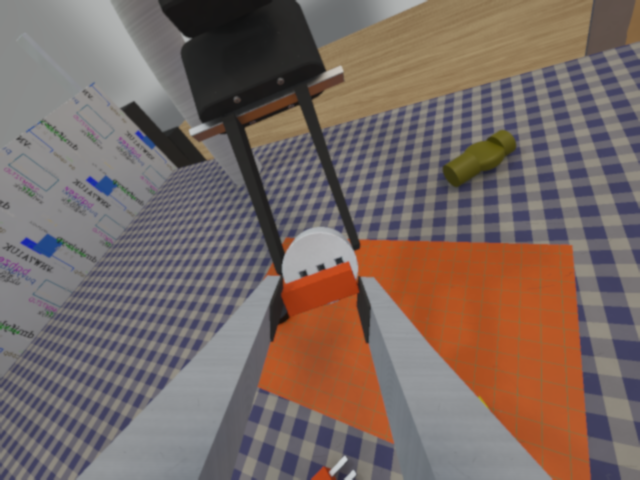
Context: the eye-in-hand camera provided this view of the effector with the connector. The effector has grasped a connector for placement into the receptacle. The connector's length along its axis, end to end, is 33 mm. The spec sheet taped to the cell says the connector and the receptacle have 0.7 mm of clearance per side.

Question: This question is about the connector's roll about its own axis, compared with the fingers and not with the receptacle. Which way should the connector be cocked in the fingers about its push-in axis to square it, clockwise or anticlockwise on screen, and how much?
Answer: clockwise, 22°
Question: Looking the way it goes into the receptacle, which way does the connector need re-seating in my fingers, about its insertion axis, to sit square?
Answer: Clockwise
